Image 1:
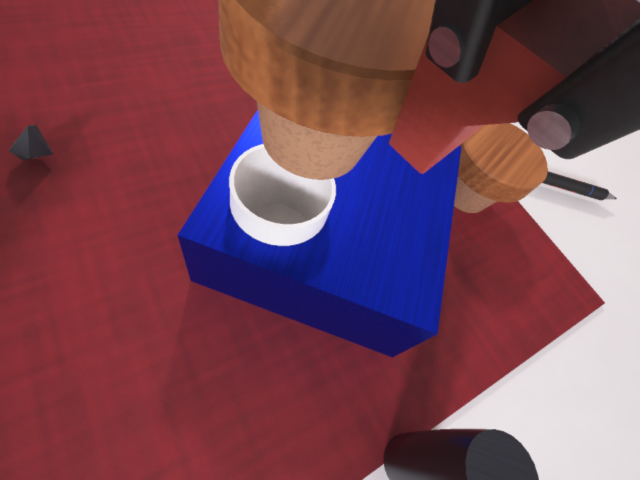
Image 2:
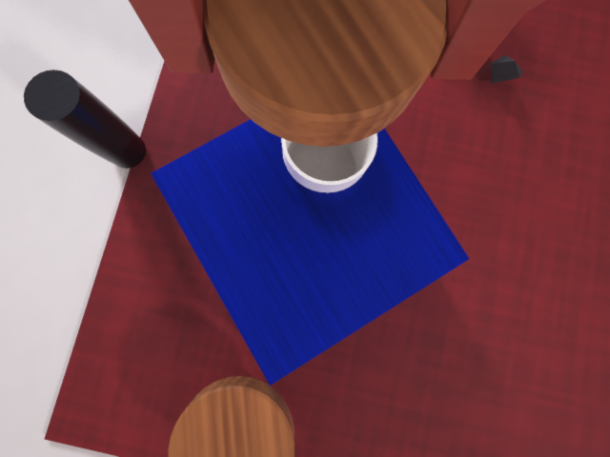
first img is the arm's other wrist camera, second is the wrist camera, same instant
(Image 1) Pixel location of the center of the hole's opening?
[284, 182]

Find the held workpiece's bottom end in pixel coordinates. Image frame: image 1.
[312, 140]

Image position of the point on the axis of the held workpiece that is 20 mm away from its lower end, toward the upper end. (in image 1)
[328, 76]

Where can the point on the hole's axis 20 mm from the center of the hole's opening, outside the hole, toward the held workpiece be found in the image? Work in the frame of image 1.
[292, 140]

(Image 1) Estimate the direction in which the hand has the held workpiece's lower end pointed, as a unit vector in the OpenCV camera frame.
[-0.20, 0.49, 0.85]

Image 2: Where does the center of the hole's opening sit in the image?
[329, 138]

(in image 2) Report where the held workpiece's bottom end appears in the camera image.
[314, 102]

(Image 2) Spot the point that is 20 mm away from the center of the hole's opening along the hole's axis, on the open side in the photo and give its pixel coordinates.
[336, 113]

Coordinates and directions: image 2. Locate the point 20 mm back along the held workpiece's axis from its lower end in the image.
[320, 60]

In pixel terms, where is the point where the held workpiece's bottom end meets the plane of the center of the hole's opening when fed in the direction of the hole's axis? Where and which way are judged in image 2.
[310, 137]

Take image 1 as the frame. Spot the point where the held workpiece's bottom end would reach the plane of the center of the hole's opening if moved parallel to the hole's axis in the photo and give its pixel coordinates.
[297, 197]
